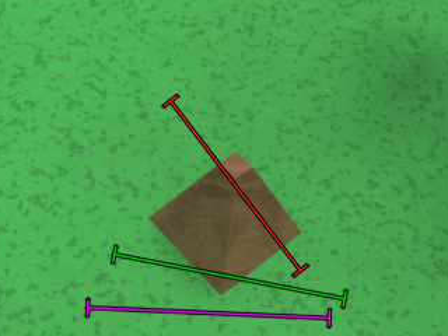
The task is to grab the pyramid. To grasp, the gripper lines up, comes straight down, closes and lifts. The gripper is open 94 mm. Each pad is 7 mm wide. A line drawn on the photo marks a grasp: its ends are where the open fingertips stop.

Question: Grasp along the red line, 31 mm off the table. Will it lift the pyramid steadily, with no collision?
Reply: Yes.
